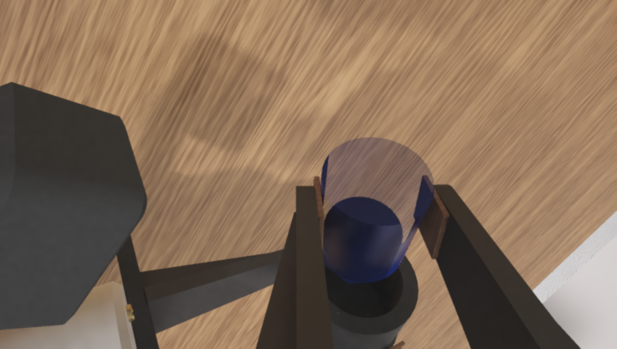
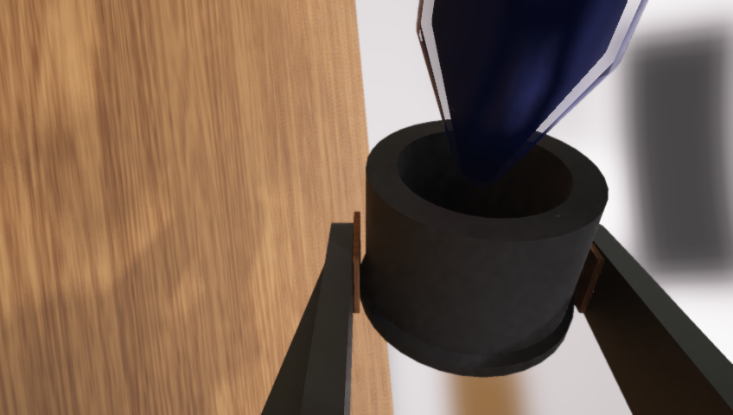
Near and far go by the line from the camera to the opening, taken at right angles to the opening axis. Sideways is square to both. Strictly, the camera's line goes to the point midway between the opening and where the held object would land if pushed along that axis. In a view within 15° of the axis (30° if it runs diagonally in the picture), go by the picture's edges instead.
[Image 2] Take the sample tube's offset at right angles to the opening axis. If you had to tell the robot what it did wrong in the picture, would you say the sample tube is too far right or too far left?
I'd say it's too far left.
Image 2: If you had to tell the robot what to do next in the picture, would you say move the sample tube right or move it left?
I'd say move it right.
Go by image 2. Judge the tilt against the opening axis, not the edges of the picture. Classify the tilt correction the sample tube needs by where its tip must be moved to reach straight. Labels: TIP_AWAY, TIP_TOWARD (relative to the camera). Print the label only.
TIP_TOWARD
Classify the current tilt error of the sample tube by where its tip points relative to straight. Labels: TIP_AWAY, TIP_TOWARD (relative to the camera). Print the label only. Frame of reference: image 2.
TIP_AWAY
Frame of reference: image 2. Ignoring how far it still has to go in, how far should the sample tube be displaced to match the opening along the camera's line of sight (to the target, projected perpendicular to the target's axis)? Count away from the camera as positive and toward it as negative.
+3.8 mm
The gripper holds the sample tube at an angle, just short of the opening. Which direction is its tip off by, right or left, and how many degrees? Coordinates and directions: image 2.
Left, 5 degrees
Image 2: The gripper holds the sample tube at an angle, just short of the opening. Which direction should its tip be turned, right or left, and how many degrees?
Right, 5 degrees
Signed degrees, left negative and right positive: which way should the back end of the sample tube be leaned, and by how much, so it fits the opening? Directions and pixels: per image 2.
-5°
